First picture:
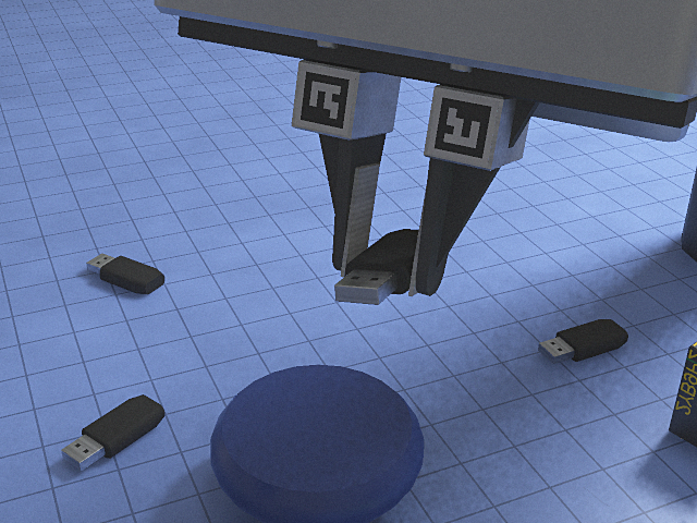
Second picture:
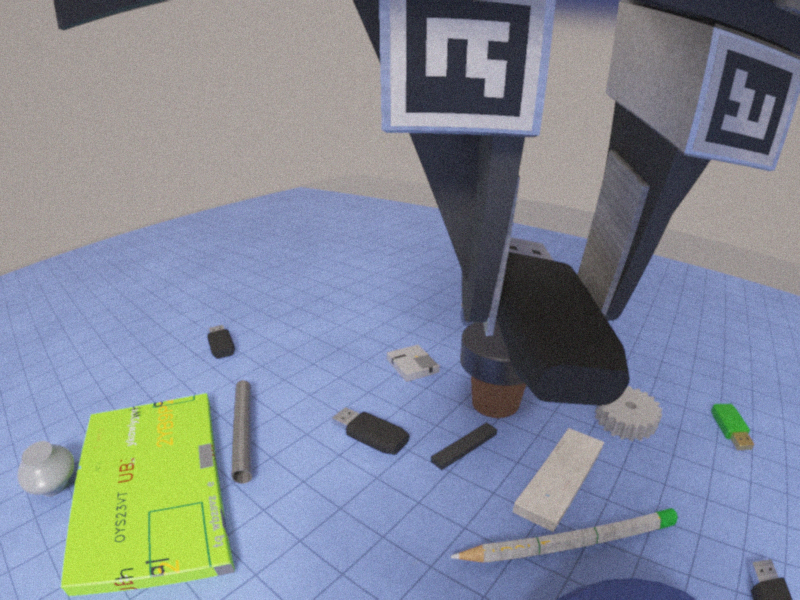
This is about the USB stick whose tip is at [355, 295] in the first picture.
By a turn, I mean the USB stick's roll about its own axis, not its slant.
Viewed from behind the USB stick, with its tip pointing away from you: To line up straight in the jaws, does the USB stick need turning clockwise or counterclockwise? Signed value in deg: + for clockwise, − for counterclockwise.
-11
